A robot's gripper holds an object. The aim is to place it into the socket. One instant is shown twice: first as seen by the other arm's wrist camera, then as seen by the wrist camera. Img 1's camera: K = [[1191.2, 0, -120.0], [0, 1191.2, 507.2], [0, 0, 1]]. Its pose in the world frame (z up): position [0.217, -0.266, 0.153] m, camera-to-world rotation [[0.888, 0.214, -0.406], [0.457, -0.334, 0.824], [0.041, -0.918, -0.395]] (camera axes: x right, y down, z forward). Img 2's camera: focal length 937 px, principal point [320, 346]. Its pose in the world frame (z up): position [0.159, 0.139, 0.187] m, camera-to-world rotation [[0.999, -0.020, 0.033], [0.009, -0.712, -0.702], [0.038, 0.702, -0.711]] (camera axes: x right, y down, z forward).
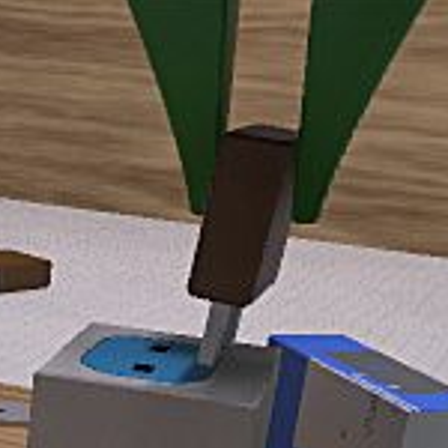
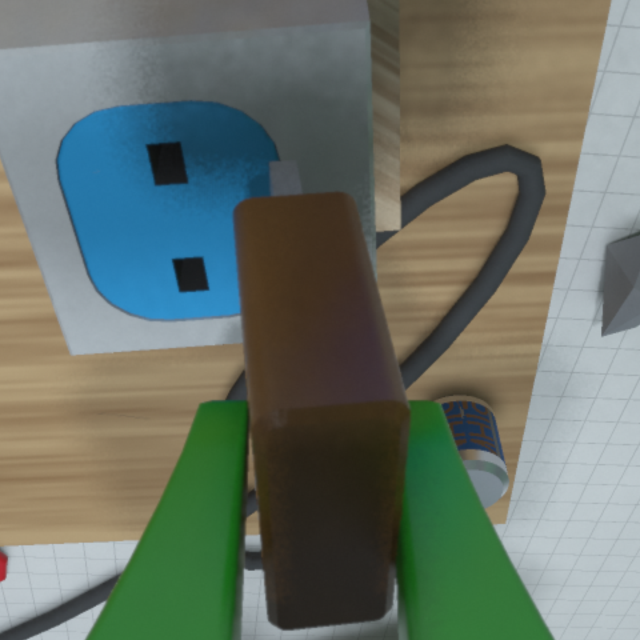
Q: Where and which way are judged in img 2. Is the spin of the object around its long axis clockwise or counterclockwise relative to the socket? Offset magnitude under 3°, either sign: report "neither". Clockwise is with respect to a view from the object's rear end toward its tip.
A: clockwise
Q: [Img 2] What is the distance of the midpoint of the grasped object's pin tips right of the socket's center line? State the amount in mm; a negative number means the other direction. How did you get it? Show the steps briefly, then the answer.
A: Tip at [284, 236], socket at [179, 222]
Gap along the axis ≈ 3.8 mm
Pushed straight in, it lands at [284, 222]
Its miss has a component of 104.7 px right
Scale that way ≈ 6.28 px/mm
Offset = 104.7 / 6.28 = 16.7 mm
=> 16.7
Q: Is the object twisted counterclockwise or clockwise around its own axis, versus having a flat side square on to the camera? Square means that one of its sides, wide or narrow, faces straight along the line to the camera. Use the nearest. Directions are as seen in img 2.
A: clockwise
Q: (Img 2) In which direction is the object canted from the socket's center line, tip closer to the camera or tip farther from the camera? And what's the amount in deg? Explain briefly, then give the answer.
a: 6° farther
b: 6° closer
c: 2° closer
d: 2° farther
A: Tip at [284, 236]
50 mm back along its center line: [324, 487]
If it were straight, that would be at [289, 495]
The difference has a component of 8.2 px closer to the camera
At about 5.11 px/mm, that's 8.2 / 5.11 = 1.6 mm
Its rear end leans asin(1.6 / 50) = 2° that way, so its tip points farther from the camera
=> d
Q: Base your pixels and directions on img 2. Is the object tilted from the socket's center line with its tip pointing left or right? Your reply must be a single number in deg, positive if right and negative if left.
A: -5
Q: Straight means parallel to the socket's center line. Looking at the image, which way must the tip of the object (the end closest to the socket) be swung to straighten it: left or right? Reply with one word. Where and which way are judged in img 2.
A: right
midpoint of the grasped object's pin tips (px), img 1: [215, 354]
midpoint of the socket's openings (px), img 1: [151, 358]
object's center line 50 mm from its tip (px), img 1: [264, 161]
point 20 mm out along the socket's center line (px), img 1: [161, 285]
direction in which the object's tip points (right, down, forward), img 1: [-0.13, 0.90, 0.41]
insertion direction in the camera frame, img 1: [-0.04, 0.92, 0.39]
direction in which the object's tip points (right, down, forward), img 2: [-0.12, -0.68, 0.72]
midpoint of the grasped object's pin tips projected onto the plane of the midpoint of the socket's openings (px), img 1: [213, 368]
